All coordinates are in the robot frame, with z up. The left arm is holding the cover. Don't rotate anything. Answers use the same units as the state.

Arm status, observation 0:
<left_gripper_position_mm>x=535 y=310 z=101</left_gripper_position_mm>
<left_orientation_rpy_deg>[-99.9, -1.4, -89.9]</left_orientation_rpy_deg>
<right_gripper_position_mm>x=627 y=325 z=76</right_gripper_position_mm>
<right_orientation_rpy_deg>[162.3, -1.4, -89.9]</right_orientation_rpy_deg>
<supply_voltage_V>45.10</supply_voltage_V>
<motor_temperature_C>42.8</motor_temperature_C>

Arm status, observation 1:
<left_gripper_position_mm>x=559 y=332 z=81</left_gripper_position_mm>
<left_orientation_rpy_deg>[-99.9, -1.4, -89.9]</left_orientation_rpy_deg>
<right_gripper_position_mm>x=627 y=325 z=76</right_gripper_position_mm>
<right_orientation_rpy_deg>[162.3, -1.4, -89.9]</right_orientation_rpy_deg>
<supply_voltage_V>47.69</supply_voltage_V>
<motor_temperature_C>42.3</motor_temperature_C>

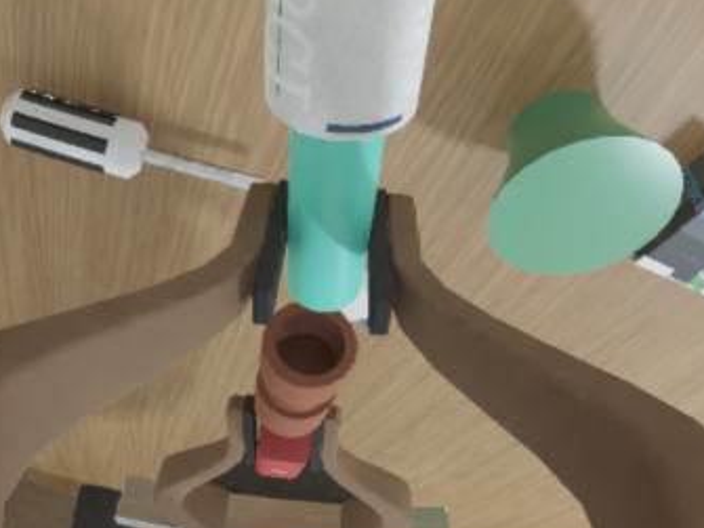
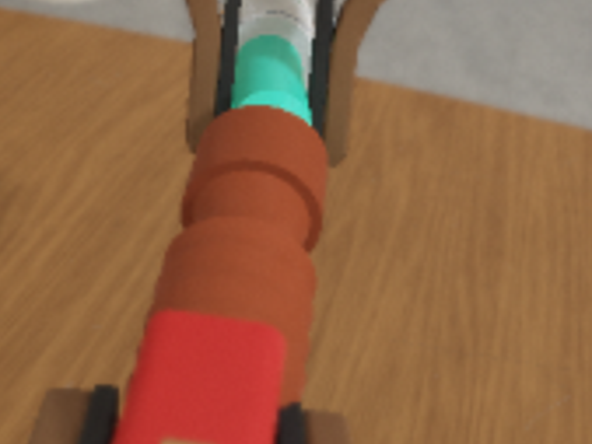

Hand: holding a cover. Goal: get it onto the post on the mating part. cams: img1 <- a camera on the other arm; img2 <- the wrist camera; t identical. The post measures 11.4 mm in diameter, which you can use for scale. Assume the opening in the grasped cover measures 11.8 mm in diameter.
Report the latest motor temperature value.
42.3 C
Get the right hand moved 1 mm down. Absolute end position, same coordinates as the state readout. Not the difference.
x=627 y=325 z=75
